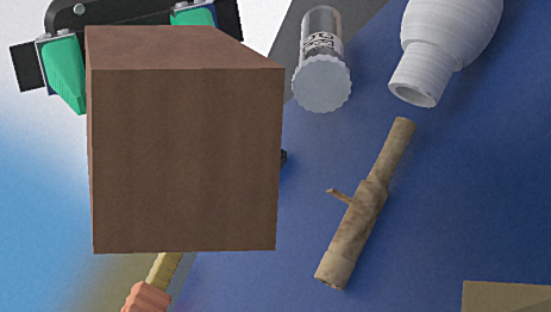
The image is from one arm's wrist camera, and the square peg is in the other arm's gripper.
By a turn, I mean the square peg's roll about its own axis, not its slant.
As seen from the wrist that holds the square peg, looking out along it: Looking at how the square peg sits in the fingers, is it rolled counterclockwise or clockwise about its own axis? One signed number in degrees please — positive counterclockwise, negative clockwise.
12
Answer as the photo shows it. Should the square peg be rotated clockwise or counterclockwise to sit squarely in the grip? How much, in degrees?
counterclockwise, 12°
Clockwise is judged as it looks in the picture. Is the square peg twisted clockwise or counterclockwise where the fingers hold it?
clockwise
